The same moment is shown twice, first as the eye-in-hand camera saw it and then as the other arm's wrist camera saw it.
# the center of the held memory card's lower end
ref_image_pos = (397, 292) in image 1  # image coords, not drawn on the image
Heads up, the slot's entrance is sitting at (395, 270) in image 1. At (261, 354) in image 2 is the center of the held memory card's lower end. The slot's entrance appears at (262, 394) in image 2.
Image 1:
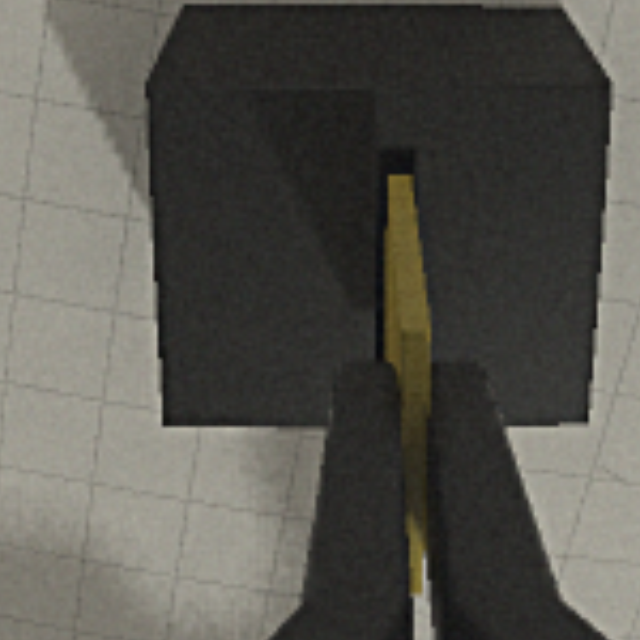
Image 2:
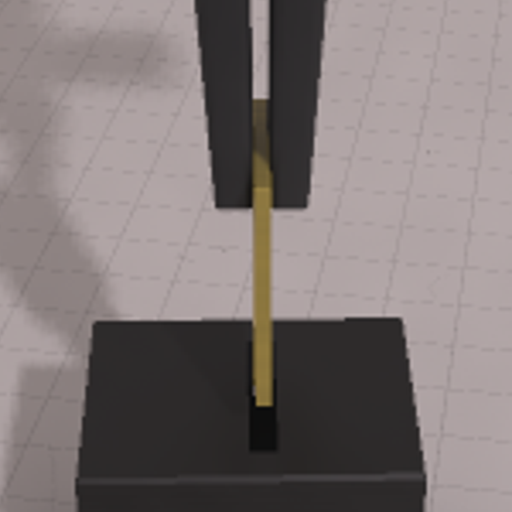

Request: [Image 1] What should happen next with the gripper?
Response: It's lined up and straight, so slide it straight in.
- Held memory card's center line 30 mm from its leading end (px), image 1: (411, 456)
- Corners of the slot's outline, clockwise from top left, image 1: (377, 148), (416, 148), (411, 383), (374, 384)
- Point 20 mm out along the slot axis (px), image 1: (402, 363)
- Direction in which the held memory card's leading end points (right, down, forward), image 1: [-0.01, -0.28, 0.96]
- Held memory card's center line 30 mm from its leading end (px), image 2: (260, 155)
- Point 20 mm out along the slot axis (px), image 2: (261, 269)
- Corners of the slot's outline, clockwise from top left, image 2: (247, 341), (274, 341), (278, 451), (249, 452)
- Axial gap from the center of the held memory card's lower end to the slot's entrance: 6.3 mm
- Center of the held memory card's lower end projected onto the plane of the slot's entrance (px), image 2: (262, 392)
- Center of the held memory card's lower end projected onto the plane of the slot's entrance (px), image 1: (395, 265)
